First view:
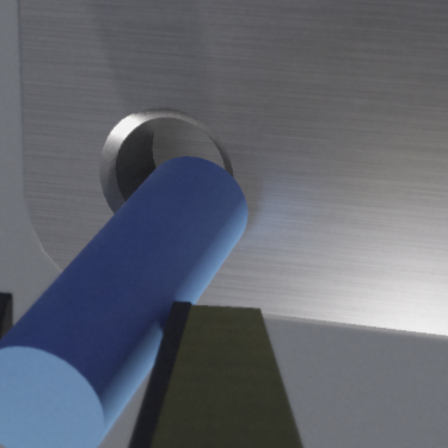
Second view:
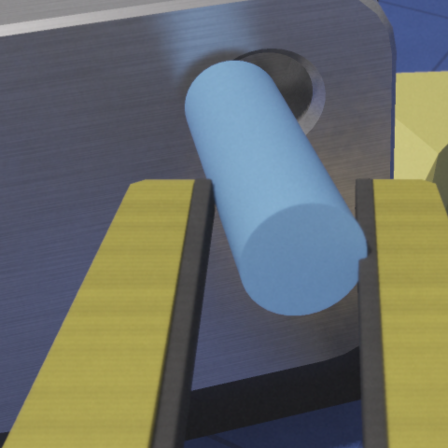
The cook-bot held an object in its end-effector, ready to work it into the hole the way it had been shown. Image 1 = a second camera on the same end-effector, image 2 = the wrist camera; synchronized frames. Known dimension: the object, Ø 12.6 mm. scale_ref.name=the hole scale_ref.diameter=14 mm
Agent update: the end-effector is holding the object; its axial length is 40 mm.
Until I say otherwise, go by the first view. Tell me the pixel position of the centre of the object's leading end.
[196, 205]
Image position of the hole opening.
[165, 177]
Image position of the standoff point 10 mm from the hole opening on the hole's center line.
[133, 198]
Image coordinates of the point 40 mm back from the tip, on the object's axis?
[37, 407]
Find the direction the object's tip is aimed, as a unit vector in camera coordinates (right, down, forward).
[0.24, -0.44, 0.87]
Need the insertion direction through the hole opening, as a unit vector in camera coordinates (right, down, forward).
[0.22, -0.25, 0.94]
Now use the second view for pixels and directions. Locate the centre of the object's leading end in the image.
[232, 106]
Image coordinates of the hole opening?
[265, 103]
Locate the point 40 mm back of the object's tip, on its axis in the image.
[304, 260]
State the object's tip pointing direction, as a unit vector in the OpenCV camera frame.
[-0.28, -0.48, 0.83]
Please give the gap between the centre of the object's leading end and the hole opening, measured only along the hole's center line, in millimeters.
2.8 mm
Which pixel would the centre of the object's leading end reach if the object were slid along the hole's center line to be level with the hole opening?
[229, 94]
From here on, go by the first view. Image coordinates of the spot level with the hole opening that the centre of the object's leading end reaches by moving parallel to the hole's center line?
[204, 199]
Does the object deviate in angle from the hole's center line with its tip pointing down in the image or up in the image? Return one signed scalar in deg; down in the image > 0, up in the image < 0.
-11.5
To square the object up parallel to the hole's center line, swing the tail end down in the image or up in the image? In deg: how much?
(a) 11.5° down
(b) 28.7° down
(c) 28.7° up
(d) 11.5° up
d
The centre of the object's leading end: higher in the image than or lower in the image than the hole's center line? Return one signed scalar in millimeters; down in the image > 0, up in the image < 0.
2.5
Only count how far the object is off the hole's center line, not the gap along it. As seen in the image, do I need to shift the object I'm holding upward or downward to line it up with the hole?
upward
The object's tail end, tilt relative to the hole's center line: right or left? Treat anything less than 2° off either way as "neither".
neither
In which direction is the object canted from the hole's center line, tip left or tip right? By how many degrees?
Right, 1.3°
